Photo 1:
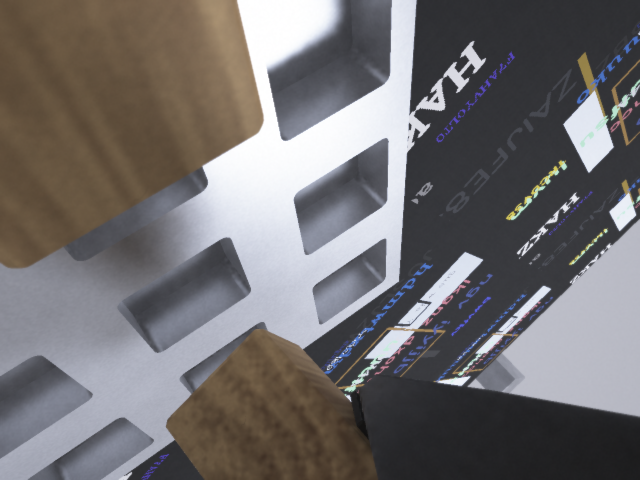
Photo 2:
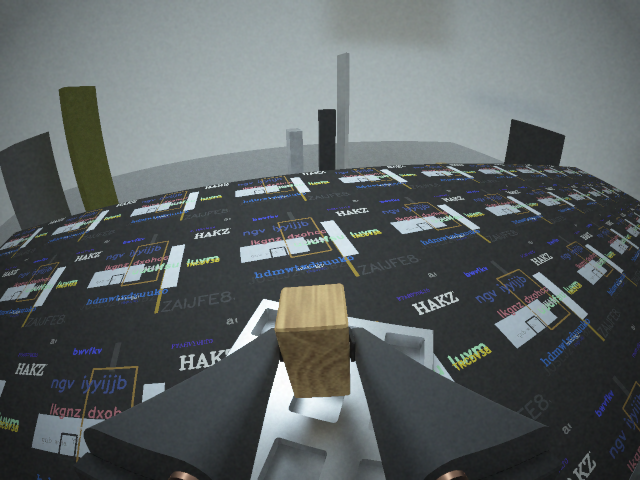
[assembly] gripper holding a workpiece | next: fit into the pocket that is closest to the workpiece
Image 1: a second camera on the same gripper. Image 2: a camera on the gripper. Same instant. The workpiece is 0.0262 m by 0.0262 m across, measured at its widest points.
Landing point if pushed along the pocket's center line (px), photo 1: x=186, y=305
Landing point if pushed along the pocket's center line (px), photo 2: x=322, y=395
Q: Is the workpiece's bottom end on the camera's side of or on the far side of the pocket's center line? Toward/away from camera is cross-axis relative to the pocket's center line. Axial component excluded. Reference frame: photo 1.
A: Far side
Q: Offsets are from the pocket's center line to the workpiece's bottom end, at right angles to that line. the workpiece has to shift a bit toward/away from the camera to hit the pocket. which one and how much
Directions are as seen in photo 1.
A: toward, 1.4 mm
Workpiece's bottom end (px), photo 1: x=236, y=379
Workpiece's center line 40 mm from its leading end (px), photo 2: x=313, y=319
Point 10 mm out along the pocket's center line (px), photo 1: x=213, y=330
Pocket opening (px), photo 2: x=318, y=396
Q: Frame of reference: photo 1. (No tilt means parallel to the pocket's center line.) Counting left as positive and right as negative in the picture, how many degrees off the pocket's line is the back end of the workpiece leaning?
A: -5.8°
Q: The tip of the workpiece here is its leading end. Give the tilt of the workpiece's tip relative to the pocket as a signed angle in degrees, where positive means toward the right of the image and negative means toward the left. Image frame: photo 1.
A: -5.8°
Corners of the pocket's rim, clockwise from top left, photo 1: x=114, y=305, x=229, y=233, x=252, y=292, x=157, y=355
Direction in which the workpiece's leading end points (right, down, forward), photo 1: [-0.67, -0.63, 0.40]
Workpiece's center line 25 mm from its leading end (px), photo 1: x=314, y=473
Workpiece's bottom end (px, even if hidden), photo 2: x=322, y=376
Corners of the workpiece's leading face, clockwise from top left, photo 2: x=298, y=358, x=345, y=355, x=348, y=394, x=296, y=397
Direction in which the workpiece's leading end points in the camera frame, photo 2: [0.09, 0.89, 0.45]
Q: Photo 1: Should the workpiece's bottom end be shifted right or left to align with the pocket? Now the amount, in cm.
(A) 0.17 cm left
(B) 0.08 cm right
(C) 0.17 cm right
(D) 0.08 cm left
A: C
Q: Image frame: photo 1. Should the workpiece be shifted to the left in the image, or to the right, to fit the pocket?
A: It should be shifted to the right.
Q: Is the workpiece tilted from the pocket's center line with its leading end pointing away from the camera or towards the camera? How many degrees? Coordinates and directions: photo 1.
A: Towards, 3.2 deg
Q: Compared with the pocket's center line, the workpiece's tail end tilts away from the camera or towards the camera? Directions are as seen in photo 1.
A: Away
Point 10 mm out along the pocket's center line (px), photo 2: x=318, y=388
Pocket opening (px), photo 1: x=191, y=298
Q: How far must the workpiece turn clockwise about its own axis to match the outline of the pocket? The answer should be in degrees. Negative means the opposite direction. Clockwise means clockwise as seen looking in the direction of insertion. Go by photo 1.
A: 16.9
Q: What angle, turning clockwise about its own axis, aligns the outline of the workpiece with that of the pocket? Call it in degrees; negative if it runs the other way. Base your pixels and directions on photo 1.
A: 16.9
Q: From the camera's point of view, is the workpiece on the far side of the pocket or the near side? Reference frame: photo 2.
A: The far side
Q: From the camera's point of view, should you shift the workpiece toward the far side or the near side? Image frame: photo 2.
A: The near side
